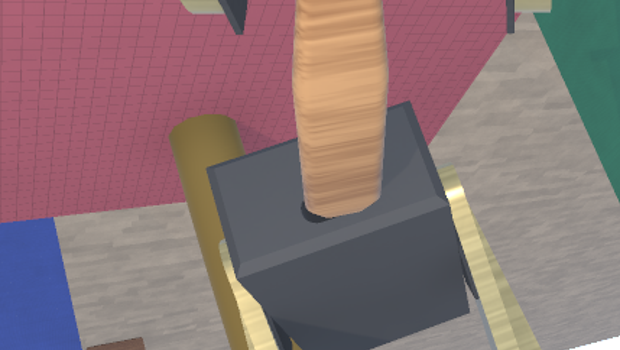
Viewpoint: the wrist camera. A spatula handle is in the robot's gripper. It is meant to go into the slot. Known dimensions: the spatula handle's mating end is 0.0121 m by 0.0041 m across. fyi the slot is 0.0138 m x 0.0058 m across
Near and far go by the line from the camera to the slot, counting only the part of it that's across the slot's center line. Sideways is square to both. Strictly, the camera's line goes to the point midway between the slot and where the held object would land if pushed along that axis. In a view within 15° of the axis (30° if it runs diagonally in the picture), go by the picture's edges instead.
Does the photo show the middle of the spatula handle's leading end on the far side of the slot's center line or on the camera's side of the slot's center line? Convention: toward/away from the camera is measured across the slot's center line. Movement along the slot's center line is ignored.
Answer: camera's side

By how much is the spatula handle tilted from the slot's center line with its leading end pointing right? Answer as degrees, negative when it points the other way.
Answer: -10

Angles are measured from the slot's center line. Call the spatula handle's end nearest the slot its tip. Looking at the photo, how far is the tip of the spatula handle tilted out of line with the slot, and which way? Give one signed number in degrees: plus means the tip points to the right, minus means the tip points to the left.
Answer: -10°

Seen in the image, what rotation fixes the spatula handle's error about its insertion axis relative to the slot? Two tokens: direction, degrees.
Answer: anticlockwise 3

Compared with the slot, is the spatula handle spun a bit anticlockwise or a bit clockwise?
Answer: clockwise
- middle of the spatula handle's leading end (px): (343, 207)
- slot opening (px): (340, 199)
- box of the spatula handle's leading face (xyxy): [321, 198, 365, 217]
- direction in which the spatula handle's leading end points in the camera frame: [-0.16, 0.42, 0.89]
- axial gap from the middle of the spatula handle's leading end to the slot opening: 6.1 mm
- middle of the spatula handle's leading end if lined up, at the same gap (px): (333, 184)
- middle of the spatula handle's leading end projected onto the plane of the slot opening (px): (350, 222)
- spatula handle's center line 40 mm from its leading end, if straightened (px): (281, 76)
